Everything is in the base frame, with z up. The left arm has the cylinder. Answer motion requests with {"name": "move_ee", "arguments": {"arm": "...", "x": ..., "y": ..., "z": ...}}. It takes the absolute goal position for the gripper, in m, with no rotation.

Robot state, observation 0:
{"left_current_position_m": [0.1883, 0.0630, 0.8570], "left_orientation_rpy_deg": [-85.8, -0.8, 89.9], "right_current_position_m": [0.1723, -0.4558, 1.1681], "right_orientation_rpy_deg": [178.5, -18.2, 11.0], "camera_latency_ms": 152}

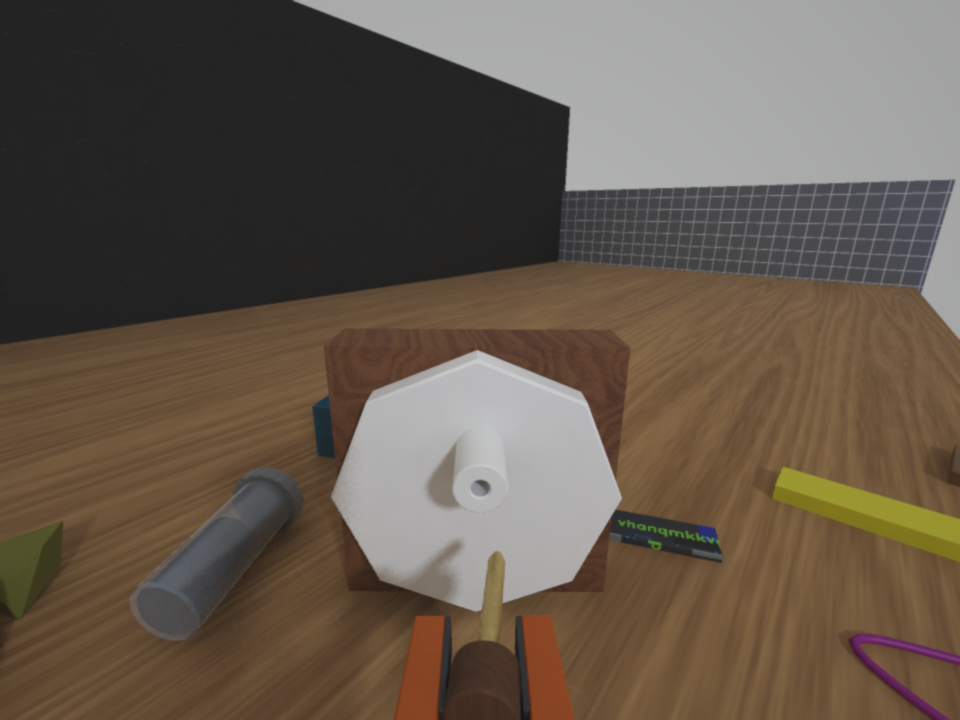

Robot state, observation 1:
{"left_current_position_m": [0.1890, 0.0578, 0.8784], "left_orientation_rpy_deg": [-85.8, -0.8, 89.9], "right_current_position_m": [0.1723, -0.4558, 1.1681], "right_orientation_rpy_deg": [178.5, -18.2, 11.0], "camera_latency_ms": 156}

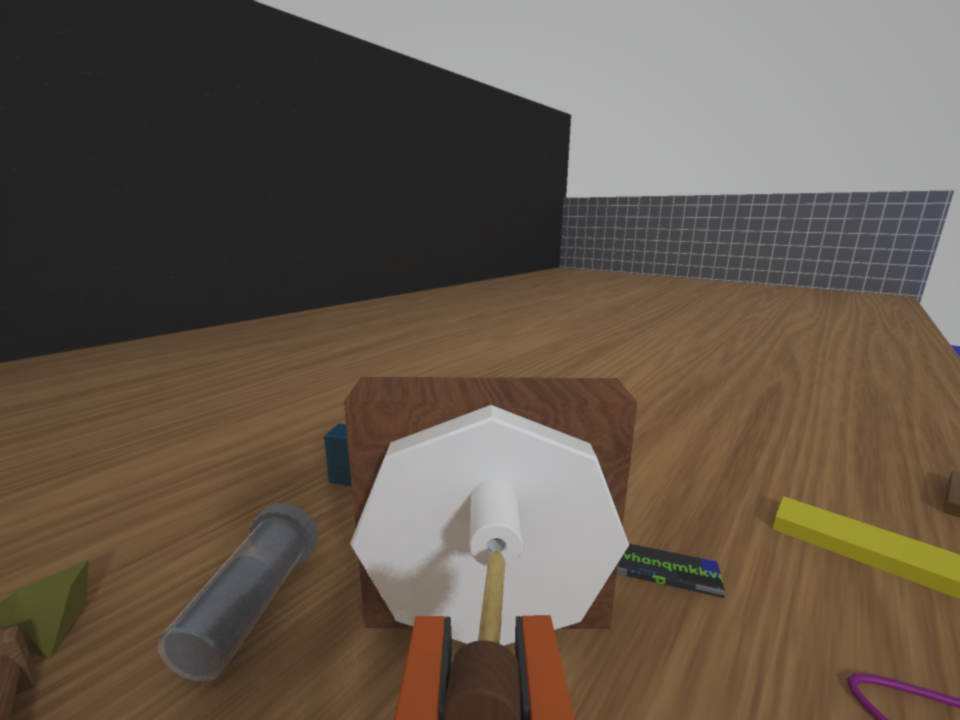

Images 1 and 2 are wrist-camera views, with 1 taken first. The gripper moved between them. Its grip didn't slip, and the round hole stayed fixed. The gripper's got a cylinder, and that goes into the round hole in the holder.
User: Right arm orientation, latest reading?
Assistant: [178.5, -18.2, 11.0]
